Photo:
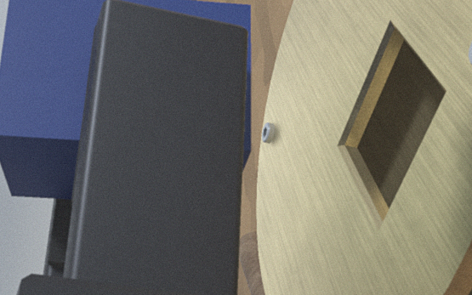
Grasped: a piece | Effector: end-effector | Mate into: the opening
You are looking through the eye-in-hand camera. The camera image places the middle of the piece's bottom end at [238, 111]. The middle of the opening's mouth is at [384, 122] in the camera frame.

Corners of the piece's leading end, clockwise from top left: [250, 4], [251, 150], [228, 208], [229, 81]
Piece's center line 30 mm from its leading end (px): [61, 100]
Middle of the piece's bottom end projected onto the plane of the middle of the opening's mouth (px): [388, 139]
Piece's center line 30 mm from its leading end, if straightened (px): [62, 78]
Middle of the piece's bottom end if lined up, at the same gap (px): [237, 93]

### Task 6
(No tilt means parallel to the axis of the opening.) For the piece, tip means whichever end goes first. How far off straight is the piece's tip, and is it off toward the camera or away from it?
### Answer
8°, toward the camera

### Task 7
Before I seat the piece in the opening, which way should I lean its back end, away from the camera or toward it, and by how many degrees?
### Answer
Toward the camera, by 8 degrees.

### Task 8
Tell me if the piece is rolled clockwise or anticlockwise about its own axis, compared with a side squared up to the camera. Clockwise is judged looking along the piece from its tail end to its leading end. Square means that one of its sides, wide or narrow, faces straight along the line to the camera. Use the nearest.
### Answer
Anticlockwise

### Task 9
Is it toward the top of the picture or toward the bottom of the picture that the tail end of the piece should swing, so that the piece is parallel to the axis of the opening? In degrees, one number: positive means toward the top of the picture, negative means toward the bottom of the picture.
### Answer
7

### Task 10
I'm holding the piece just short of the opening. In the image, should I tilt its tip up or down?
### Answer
Down

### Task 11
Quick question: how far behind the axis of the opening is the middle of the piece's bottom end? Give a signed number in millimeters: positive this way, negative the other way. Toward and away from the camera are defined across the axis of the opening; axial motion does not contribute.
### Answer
-3

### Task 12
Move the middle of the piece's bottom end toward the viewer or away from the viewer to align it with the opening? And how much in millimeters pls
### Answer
Away, 3 mm

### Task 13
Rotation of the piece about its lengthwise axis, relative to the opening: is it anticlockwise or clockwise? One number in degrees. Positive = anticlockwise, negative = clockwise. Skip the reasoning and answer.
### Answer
-35
